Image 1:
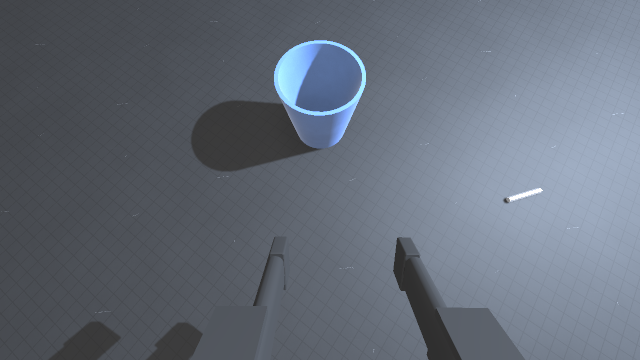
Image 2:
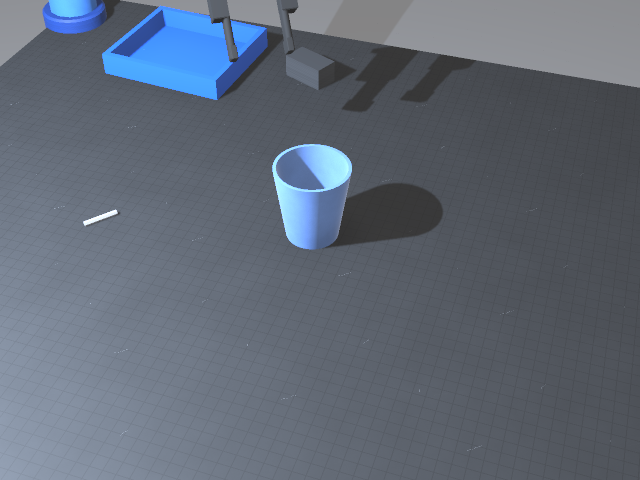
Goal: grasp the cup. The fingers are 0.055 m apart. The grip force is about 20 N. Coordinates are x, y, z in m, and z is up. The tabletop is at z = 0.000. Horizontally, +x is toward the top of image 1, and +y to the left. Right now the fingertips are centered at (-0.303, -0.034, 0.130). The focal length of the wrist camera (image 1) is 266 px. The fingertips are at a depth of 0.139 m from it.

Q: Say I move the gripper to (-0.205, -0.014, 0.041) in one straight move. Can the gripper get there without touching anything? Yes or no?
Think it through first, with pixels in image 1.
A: Path of the gripper's tip: (341, 254) to (311, 154)
Height above the table: 0.130 m to 0.041 m
Nothing is in the way.
Answer: Yes

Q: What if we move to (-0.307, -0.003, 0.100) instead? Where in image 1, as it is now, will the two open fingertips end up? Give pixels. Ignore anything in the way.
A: (245, 263) and (333, 263)

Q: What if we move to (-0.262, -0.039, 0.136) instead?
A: (299, 176) and (399, 177)
